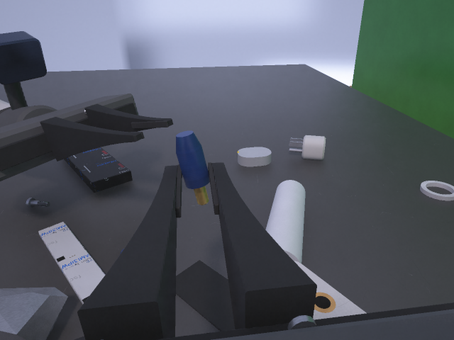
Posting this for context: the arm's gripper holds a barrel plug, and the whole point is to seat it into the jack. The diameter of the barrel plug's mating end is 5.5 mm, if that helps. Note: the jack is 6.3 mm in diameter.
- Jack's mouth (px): x=322, y=302
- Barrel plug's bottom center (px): x=203, y=203
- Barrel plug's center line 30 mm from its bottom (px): x=187, y=144
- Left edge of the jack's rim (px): x=314, y=301
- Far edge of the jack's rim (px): x=321, y=295
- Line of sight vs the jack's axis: 43 deg
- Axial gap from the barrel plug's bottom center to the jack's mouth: 21.6 mm
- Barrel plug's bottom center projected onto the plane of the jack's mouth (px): x=206, y=239
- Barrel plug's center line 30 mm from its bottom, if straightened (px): x=199, y=143

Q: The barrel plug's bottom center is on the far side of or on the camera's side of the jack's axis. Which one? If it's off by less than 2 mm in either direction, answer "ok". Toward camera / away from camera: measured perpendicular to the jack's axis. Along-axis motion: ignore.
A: Far side

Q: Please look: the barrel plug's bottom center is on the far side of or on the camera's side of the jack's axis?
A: Far side

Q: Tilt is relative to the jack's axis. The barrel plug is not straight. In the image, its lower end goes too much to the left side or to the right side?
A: right

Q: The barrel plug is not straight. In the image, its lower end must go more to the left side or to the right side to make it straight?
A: left
